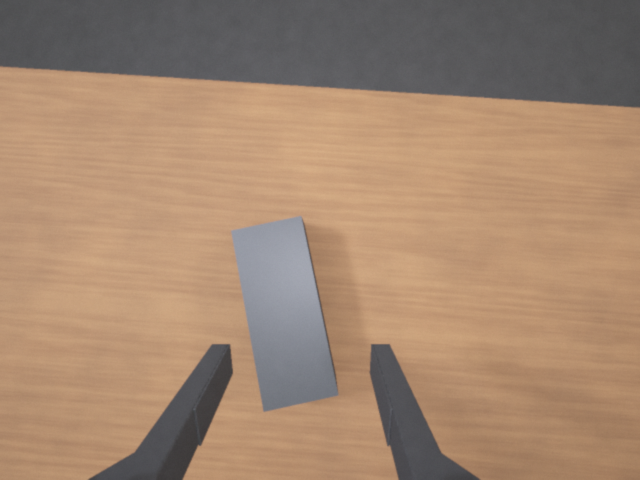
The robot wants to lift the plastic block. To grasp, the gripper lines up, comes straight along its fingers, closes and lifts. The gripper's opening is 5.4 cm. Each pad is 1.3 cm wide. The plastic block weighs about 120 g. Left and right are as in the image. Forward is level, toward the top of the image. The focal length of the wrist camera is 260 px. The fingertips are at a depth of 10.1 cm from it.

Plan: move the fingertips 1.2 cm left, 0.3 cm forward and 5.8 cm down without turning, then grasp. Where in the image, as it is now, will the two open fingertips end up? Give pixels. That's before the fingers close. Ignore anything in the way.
(244, 319) and (332, 319)

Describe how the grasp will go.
It's held firmly, and lifts cleanly.
